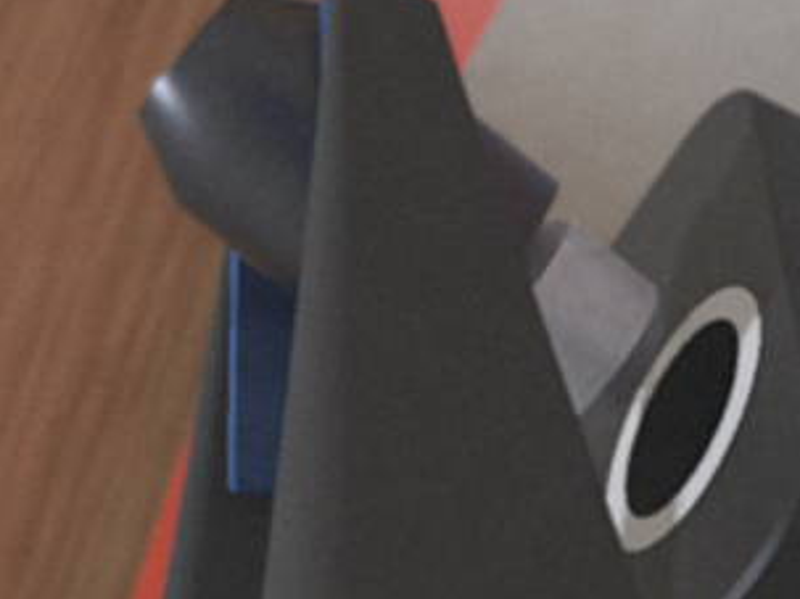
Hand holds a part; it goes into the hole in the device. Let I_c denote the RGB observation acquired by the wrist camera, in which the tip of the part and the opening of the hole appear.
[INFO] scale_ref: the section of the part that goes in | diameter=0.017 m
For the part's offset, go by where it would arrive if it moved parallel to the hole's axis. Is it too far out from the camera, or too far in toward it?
Too far out from the camera, 3.2 mm.
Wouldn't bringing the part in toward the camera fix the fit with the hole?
Yes
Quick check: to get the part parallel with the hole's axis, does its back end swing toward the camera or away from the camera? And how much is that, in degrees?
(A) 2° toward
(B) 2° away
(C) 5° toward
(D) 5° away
C
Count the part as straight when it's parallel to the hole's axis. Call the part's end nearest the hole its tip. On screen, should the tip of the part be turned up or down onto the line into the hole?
up
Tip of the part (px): (612, 388)
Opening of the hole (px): (680, 417)
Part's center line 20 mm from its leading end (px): (418, 233)
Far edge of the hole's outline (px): (647, 401)
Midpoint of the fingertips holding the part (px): (325, 120)
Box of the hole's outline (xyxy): [624, 317, 740, 518]
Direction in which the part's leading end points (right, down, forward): [0.78, 0.62, 0.05]
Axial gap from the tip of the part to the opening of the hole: 5.0 mm
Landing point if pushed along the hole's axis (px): (666, 414)
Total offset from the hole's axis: 3.2 mm
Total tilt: 14°
